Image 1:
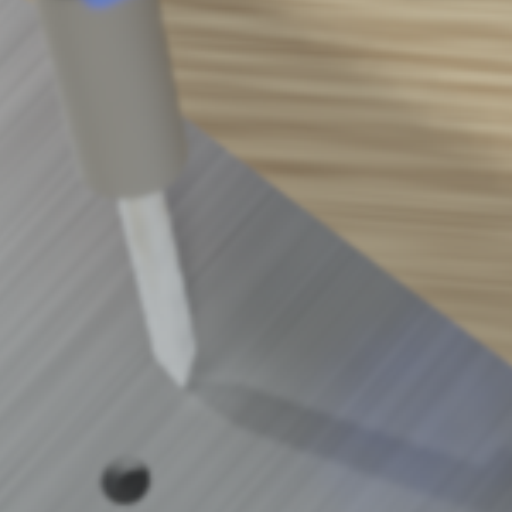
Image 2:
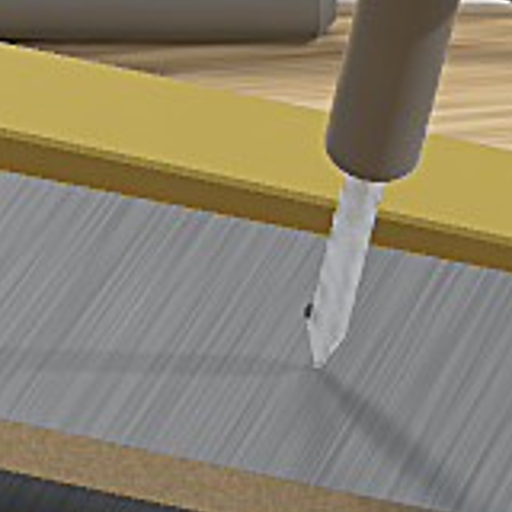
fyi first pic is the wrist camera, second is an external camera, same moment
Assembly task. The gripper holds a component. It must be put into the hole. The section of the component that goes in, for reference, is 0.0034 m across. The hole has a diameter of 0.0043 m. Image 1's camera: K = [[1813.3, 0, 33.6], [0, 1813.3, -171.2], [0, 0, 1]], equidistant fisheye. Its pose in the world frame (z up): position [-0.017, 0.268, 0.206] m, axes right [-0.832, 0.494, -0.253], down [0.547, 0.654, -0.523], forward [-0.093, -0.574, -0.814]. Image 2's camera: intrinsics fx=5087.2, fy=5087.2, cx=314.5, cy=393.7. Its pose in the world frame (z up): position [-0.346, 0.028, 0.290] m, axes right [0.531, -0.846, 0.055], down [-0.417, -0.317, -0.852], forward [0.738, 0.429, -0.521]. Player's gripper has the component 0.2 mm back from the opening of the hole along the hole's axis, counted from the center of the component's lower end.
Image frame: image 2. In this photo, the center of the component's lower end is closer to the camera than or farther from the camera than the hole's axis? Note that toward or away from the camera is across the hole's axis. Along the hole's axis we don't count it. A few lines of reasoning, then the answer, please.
Image 2: tip at [317, 366], hole at [326, 313]
Image 1: tip at [182, 383], hole at [125, 480]
Let g be the gap along the axis, d the offset away from image 2's camera, and s the offset to the right in image 2
s ≈ -0.5 mm
In image 2 it looks -4.6 mm out along the axis: 0.86 g + 0.51 d = -4.6
In image 1 it looks 9.2 mm across the axis (right is positive): -0.95 d - 0.3 s = 9.2
Solving: g = 0.3 mm, d = -9.5 mm
Answer: closer
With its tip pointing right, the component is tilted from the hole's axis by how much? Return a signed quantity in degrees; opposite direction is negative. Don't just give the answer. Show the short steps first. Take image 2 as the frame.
Tip at [317, 366]
30 mm back along its center line: [374, 138]
If it were straight, that would be at [337, 63]
The difference has a component of 41.1 px right
At about 11.92 px/mm, that's 41.1 / 11.92 = 3.4 mm
Its tail end leans asin(3.4 / 30) = 7° that way, so its tip points left
Answer: -7
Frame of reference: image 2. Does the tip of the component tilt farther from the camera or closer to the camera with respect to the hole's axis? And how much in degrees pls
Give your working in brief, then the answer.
If it were straight, the component would be seen about 59° from end-on
It's seen about 41° from end-on
Its tail end leans 59 - 41 = 18° closer to the camera, so its tip points farther from the camera
Answer: farther, 18°
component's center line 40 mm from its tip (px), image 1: [108, 51]
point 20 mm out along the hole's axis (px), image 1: [69, 426]
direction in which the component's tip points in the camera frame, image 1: [0.18, 0.78, 0.60]
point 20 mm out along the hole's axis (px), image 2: [339, 116]
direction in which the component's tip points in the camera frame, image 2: [-0.16, 0.63, 0.76]
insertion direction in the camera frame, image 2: [-0.06, 0.85, 0.52]
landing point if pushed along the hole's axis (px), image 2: [317, 368]
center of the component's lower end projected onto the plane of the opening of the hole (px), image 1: [183, 384]
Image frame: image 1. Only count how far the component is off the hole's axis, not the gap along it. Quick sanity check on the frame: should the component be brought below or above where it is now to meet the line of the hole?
Below
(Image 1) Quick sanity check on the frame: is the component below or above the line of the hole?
Above
